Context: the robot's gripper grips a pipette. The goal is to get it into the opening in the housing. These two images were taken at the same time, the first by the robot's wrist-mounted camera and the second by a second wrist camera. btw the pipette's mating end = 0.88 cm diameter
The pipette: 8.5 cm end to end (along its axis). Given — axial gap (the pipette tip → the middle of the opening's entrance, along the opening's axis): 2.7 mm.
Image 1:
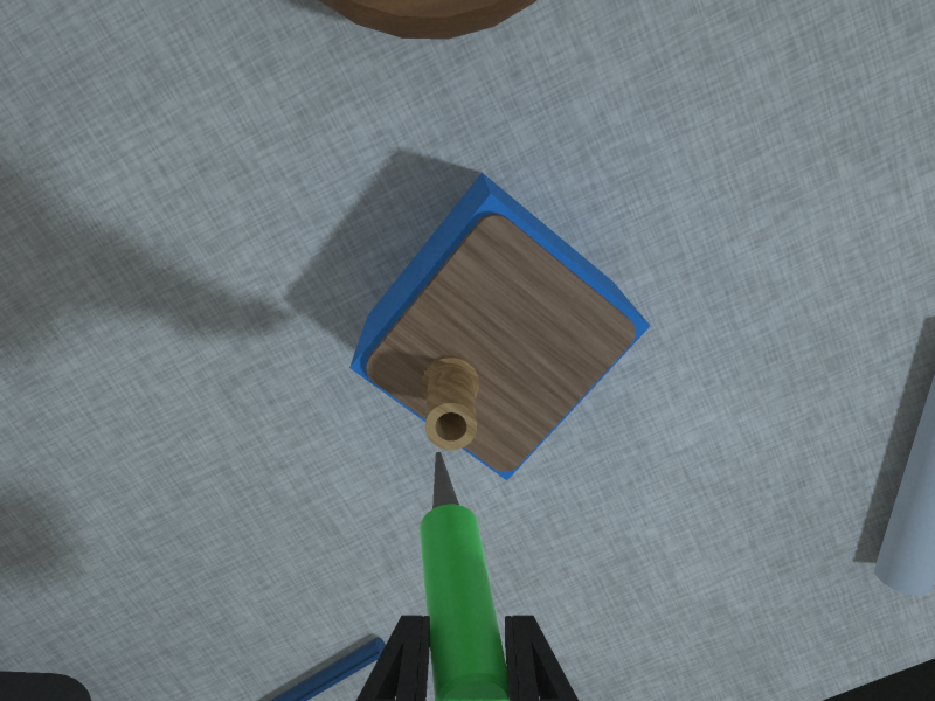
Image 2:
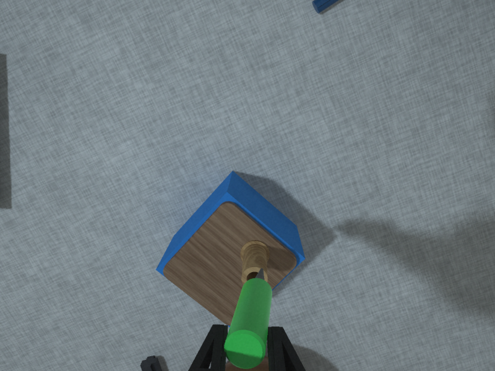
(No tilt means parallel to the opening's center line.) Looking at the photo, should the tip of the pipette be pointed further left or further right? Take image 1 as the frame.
It should be pointed further right.
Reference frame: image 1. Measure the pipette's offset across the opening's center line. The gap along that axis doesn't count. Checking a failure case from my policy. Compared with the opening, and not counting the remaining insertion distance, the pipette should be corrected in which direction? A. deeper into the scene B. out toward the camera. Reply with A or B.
B
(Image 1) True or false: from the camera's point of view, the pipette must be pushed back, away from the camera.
False
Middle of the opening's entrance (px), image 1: [451, 426]
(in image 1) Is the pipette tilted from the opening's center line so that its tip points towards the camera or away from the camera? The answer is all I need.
Towards
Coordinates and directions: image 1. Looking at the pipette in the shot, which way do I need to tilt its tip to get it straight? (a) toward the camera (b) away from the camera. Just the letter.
b
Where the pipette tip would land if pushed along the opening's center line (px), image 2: [261, 267]
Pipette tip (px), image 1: [438, 454]
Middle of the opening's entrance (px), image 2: [254, 278]
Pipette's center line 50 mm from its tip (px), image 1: [455, 574]
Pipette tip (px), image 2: [261, 269]
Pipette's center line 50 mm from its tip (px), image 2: [253, 308]
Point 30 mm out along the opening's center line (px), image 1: [451, 476]
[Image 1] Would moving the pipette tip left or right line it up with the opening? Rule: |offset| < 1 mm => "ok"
Right
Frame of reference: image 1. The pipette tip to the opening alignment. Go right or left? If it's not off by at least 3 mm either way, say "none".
Right
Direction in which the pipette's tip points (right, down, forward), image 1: [-0.12, -0.45, 0.89]
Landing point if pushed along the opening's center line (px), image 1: [438, 450]
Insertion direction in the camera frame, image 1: [-0.03, -0.33, 0.94]
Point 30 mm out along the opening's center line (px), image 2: [254, 307]
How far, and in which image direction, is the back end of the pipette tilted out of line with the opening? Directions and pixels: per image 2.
5° to the left
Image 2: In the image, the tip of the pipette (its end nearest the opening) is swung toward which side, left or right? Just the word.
right
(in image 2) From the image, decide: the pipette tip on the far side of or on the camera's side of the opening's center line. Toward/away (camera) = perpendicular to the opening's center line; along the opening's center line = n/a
Camera's side
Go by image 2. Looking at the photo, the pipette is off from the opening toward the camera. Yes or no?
Yes
